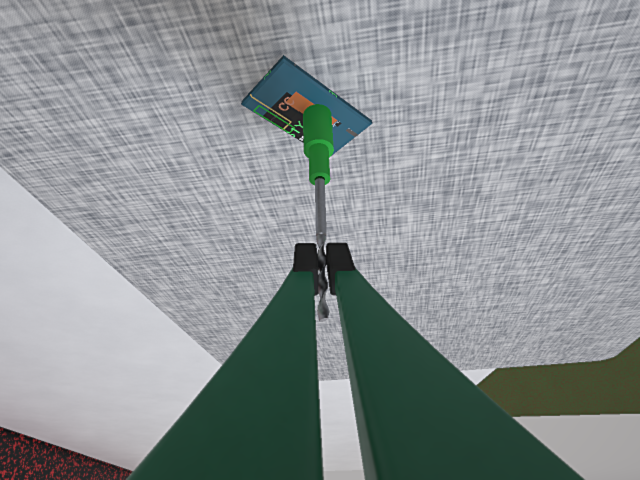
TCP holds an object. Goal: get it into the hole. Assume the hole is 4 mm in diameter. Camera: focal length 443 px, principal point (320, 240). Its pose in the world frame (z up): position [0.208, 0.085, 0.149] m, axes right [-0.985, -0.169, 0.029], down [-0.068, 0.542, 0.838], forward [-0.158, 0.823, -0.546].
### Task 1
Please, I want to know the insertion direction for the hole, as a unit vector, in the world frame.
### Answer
[0.00, 0.00, -1.00]

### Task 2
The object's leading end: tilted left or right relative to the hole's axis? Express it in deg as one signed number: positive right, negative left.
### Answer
0

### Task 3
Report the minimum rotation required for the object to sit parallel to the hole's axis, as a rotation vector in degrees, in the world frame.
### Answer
[-1, -1, 0]

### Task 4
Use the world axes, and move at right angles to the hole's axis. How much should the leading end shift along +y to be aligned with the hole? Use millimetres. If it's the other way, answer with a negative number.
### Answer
1

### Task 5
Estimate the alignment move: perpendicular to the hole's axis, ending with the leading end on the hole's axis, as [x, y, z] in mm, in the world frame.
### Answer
[-0.1, 0.5, 0.0]

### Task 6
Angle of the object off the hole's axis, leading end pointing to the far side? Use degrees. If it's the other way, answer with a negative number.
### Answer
1
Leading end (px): (319, 180)
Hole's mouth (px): (319, 179)
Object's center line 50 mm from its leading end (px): (323, 301)
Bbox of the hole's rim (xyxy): [314, 175, 324, 182]
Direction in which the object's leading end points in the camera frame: [-0.02, -0.83, 0.56]
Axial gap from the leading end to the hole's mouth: 1 mm
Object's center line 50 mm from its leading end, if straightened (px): (324, 302)
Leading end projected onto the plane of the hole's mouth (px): (319, 178)
